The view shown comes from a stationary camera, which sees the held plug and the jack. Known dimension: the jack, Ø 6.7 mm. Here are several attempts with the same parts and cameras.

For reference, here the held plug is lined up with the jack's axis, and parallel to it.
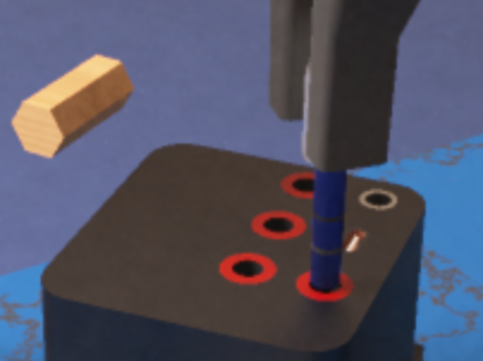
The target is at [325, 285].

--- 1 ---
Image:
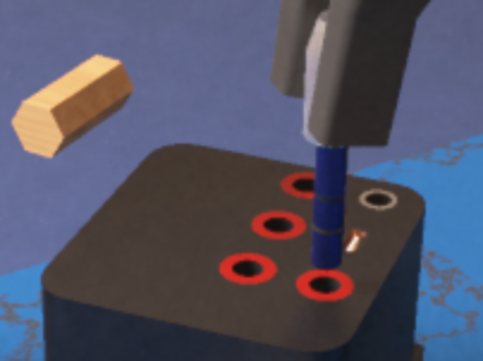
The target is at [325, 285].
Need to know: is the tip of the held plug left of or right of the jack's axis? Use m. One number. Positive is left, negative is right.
0.0000
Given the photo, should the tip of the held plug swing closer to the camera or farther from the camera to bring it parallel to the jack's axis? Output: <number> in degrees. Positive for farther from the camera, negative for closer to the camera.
0
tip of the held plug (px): [326, 264]
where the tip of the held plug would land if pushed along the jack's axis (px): [325, 285]
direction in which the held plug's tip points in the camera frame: [-0.05, 0.87, 0.50]
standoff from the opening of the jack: 0.0048 m

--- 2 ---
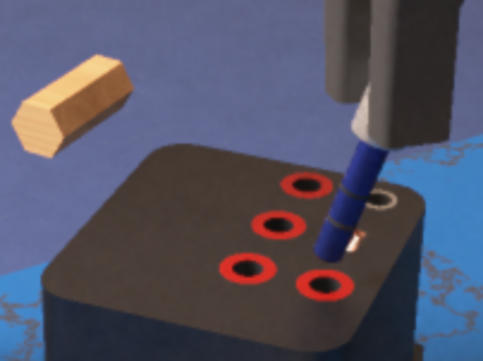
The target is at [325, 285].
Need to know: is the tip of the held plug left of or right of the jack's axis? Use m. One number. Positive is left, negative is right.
0.0000
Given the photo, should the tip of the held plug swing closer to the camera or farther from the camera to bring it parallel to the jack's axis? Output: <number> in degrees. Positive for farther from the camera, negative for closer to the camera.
0
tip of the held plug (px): [326, 256]
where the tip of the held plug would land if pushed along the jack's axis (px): [325, 280]
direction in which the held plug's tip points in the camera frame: [-0.35, 0.81, 0.47]
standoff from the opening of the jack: 0.0056 m

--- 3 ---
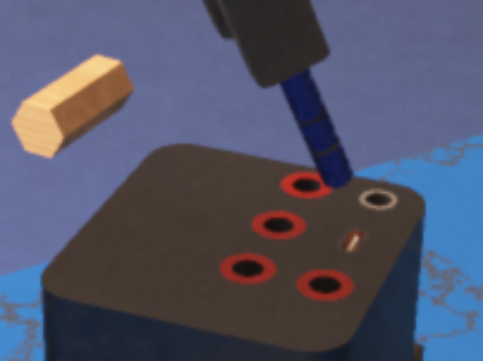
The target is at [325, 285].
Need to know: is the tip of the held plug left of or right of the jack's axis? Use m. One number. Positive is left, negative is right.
-0.0018
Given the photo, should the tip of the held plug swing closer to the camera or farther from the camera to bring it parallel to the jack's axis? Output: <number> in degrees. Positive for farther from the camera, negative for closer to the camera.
-8
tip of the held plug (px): [339, 181]
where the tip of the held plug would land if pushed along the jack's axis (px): [333, 296]
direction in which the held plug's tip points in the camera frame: [0.32, 0.75, 0.58]
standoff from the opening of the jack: 0.0265 m

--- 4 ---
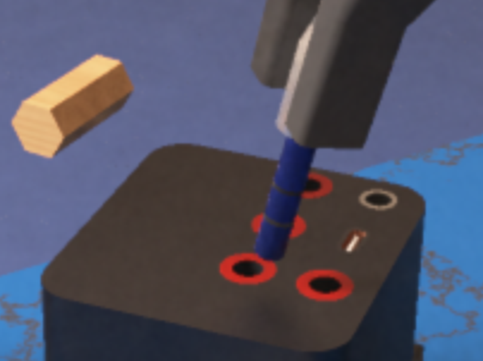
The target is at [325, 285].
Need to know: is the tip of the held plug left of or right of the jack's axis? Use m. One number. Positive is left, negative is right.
0.0118
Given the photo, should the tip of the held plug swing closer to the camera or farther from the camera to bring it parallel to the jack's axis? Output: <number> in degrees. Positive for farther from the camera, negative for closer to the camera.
-1
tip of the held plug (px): [268, 255]
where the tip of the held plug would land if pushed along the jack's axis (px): [267, 282]
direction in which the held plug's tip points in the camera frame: [-0.27, 0.83, 0.49]
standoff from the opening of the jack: 0.0064 m

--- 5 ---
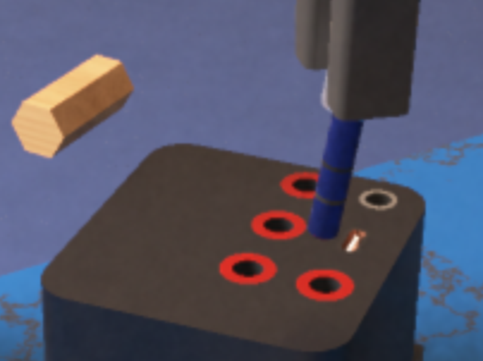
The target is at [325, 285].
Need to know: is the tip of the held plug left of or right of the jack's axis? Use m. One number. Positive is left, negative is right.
0.0011
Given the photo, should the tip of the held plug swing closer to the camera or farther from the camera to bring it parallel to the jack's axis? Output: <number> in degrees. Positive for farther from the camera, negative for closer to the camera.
-2
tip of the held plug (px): [322, 234]
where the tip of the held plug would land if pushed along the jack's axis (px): [319, 285]
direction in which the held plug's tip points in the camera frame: [-0.19, 0.84, 0.51]
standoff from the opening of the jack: 0.0123 m

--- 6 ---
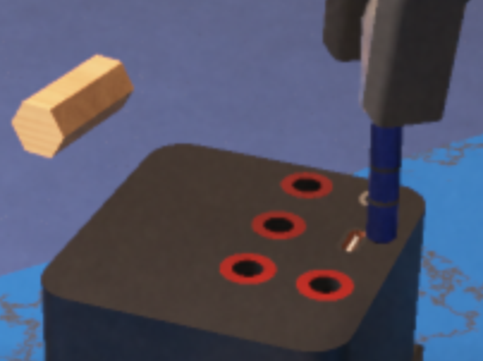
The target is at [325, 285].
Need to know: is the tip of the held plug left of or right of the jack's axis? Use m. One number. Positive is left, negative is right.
-0.0108
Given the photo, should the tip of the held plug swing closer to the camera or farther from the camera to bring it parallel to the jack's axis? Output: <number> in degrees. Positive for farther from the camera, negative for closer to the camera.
2
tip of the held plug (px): [381, 238]
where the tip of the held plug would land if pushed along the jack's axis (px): [378, 277]
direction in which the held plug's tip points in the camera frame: [-0.04, 0.88, 0.46]
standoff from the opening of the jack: 0.0093 m
